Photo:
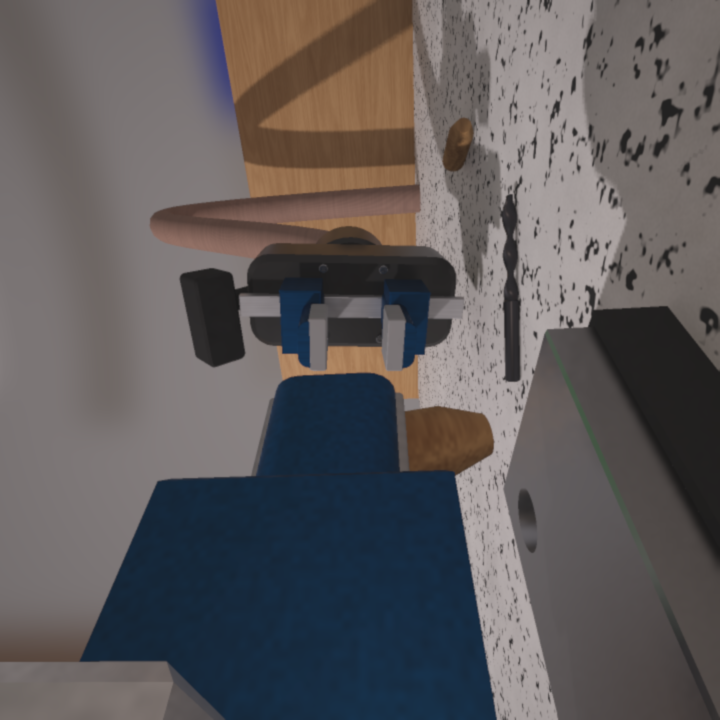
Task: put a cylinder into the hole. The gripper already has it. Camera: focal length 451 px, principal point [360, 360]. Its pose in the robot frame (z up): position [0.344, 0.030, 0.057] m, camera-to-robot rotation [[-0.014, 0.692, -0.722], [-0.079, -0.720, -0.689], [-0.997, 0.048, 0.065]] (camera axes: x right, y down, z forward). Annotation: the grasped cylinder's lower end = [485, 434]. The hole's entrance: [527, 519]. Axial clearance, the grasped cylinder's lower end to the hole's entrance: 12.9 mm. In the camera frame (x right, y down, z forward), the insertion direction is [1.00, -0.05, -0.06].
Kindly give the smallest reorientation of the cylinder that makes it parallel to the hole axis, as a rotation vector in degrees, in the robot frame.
[2, -11, 0]
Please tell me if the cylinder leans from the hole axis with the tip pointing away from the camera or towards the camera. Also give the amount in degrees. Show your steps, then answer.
If it were straight, the cylinder would be seen about 79° from end-on
It's seen about 71° from end-on
Its rear end leans 79 - 71 = 8° towards the camera, so its tip points away from the camera
Answer: 8° away
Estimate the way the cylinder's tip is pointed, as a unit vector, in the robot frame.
[-0.19, -0.04, -0.98]
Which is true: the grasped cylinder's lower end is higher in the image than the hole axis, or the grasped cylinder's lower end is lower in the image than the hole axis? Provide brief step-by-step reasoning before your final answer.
Tip at [485, 434], hole at [527, 519]
Gap along the axis ≈ 12.9 mm
Pushed straight in, it lands at [547, 431]
Its miss has a component of 86.7 px up in the image
Scale that way ≈ 4.52 px/mm
Offset = 86.7 / 4.52 = 19.2 mm
Answer: higher
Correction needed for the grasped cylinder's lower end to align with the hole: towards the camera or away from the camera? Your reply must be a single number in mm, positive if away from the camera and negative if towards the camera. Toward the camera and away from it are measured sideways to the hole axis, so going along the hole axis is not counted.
+24.0
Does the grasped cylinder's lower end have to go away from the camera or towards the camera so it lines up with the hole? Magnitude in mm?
24.0 mm away
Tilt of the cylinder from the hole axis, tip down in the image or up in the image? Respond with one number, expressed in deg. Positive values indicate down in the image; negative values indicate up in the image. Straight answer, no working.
-8
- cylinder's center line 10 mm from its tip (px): [439, 442]
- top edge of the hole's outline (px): [523, 487]
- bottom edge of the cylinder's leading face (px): [490, 455]
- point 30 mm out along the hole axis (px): [406, 522]
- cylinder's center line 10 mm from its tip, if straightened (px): [437, 435]
